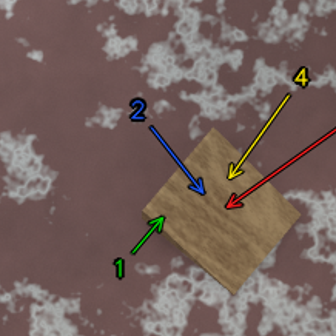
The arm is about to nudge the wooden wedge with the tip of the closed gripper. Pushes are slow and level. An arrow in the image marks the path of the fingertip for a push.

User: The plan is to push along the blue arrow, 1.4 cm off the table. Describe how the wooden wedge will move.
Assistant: It slides along with almost no turn.

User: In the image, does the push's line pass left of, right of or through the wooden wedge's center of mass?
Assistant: Through it

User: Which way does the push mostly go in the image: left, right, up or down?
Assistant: down

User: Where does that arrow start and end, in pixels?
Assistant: From (151, 127) to (202, 192)
